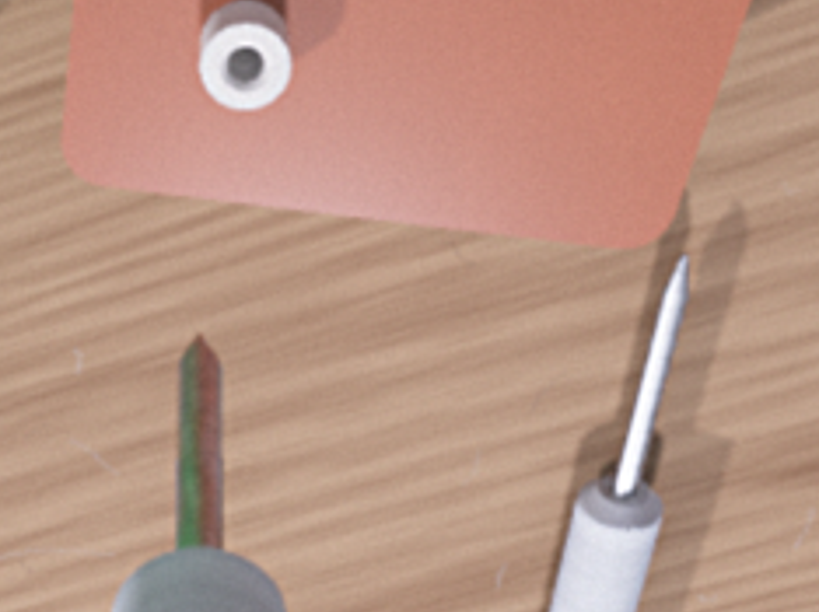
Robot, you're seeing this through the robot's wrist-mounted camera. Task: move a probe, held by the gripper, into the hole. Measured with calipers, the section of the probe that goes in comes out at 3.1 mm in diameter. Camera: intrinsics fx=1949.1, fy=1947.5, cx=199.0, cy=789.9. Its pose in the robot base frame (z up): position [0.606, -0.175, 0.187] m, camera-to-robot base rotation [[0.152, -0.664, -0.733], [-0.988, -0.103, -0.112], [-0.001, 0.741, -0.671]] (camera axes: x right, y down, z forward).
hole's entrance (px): (245, 67)
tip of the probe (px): (199, 335)
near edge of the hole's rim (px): (245, 48)
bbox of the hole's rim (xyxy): [225, 48, 265, 86]
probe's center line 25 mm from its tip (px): (199, 532)
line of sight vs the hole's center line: 27°
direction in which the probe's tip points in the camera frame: [0.00, -0.66, 0.75]
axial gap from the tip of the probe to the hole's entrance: 37.8 mm
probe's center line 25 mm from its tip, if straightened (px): (199, 569)
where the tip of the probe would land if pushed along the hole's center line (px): (199, 73)
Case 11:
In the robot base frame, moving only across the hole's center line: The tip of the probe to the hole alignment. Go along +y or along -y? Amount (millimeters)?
-y, 3.7 mm
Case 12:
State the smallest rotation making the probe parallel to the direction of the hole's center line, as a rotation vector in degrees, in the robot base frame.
[1, -6, 0]
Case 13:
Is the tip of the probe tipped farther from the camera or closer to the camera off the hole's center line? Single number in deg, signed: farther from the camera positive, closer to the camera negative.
+7
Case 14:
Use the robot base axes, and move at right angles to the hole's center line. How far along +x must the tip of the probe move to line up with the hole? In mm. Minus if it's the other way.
+1.1
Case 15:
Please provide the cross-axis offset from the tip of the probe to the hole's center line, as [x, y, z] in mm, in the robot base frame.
[1.1, -3.7, 0.0]
